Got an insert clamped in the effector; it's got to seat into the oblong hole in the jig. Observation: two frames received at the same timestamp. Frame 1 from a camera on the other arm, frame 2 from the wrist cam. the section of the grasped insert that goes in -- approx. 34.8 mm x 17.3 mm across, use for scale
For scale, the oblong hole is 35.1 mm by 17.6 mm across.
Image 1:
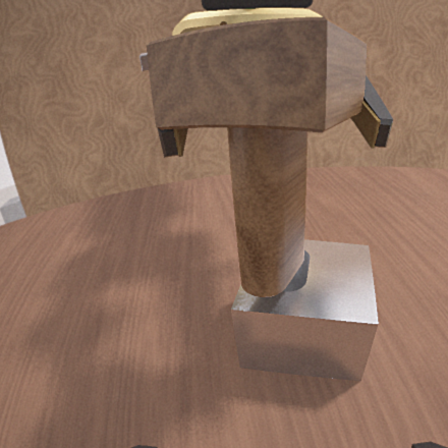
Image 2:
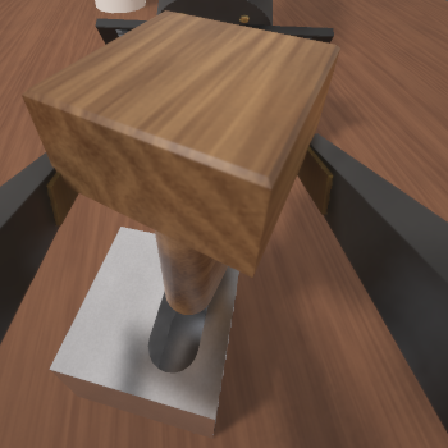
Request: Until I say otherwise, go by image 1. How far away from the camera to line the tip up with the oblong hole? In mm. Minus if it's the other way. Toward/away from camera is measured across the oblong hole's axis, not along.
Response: 14.2
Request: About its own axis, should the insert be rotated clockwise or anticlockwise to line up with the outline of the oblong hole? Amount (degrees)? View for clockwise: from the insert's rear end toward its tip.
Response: Anticlockwise, 15 degrees
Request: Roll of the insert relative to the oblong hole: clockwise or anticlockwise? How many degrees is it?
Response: Clockwise, 15 degrees
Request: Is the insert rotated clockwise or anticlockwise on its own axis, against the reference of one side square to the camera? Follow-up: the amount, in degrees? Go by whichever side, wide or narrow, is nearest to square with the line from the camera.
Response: Clockwise, 25 degrees
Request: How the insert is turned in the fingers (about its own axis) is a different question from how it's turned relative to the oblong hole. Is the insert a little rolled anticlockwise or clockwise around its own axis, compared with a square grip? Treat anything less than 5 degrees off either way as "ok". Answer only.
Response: Clockwise
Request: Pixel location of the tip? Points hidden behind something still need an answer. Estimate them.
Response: (274, 271)
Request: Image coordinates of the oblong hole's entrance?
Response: (288, 267)
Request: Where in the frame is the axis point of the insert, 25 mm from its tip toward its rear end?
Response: (272, 214)
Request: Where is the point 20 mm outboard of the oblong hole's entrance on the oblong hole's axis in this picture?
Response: (289, 227)
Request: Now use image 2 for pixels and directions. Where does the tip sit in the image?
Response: (200, 270)
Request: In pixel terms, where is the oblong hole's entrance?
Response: (180, 316)
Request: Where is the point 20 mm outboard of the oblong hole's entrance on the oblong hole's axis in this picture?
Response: (178, 292)
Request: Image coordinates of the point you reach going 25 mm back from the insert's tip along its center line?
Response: (200, 233)
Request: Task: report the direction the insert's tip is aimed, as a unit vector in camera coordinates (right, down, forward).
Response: [0.00, 0.75, 0.66]
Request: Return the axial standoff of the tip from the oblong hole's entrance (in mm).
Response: 7.7 mm
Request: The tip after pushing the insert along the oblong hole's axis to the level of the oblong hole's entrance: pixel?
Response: (200, 280)
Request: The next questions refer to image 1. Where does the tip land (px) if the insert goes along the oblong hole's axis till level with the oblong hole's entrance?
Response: (274, 287)
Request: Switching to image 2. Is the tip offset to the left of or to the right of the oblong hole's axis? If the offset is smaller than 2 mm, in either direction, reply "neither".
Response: Right
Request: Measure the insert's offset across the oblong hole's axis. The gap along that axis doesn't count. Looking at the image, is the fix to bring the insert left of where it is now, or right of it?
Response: The fix is to bring it left.
